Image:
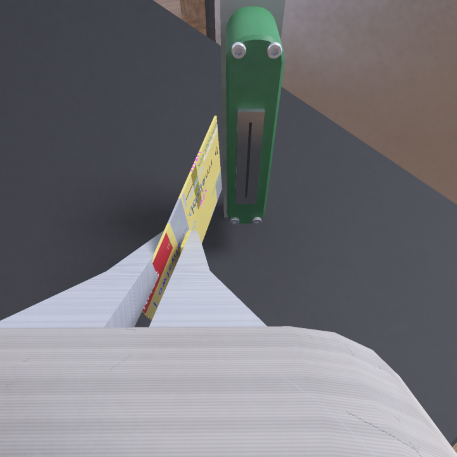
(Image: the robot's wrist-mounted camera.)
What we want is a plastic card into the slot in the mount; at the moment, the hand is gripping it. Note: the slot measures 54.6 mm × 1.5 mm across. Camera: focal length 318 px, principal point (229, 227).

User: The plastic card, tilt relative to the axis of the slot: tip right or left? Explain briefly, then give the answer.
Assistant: Tip at (219, 157)
50 mm back along its center line: (185, 242)
If it were straight, that would be at (217, 233)
The difference has a component of 34.5 px left
At about 2.35 px/mm, that's 34.5 / 2.35 = 14.7 mm
Its tail end leans asin(14.7 / 50) = 17° that way, so its tip points right
Answer: Right
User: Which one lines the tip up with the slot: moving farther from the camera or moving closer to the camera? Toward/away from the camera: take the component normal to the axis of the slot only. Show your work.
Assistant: Tip at (219, 157), slot at (248, 164)
Gap along the axis ≈ 14.4 mm
Pushed straight in, it lands at (219, 140)
Its miss has a component of 25.1 px closer to the camera
Scale that way ≈ 1.46 px/mm
Offset = 25.1 / 1.46 = 17.2 mm
Answer: Farther
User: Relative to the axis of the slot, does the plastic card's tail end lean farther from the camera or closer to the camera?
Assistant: Farther
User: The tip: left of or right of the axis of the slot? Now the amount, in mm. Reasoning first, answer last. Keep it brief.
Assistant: Tip at (219, 157), slot at (248, 164)
Gap along the axis ≈ 14.4 mm
Pushed straight in, it lands at (219, 140)
Its miss has a component of 28.0 px left
Scale that way ≈ 1.79 px/mm
Offset = 28.0 / 1.79 = 15.6 mm
Answer: 15.6 mm left
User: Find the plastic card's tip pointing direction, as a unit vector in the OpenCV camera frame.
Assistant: [0.28, -0.85, 0.45]
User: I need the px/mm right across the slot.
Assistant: 1.7
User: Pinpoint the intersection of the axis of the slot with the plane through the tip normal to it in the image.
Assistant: (249, 181)
